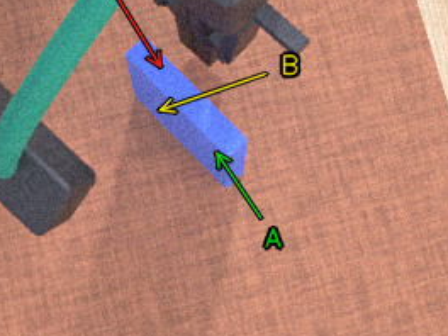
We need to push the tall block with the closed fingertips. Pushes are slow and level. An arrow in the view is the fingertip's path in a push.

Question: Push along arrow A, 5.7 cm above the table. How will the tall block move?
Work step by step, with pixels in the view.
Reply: The push goes from (260, 218) to (216, 153).
In the view, it goes mostly up.
The center of mass is at (187, 116). Projected to the push's height, it's at (186, 108).
The push's line passes through the center of mass.
Pushing up, through the center of mass, slides it with almost no turn.
Answer: It slides along with almost no turn.
